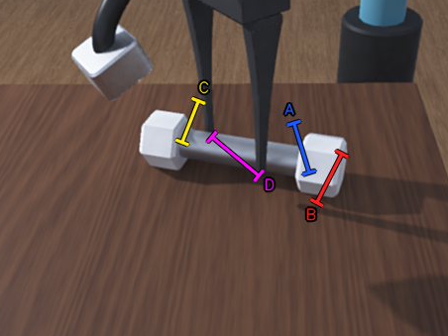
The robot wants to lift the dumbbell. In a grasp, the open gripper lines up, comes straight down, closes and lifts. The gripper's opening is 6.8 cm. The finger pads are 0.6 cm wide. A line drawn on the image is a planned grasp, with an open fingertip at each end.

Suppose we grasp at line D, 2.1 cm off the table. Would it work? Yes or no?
No
